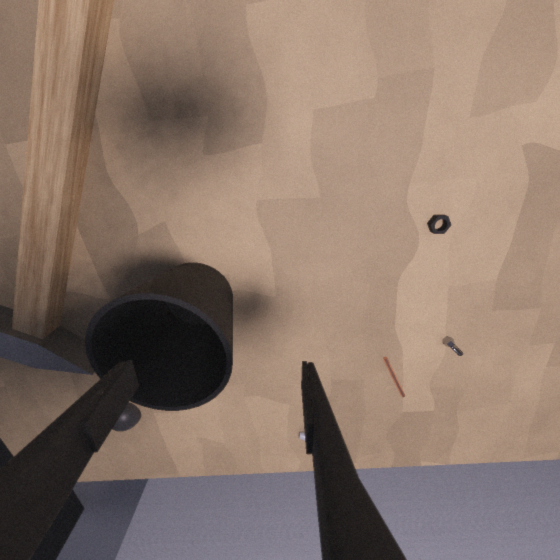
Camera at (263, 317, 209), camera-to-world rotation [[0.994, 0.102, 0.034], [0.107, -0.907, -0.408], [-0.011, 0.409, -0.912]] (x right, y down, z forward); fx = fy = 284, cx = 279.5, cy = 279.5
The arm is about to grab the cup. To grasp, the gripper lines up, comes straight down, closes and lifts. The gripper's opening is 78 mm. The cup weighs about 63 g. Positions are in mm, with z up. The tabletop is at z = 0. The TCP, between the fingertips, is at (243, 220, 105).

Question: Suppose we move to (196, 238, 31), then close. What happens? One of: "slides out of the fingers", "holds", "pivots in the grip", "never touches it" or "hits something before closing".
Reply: slides out of the fingers

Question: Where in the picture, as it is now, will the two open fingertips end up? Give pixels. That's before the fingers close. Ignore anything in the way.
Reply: (114, 267) and (229, 267)

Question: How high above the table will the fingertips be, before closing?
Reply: 31 mm
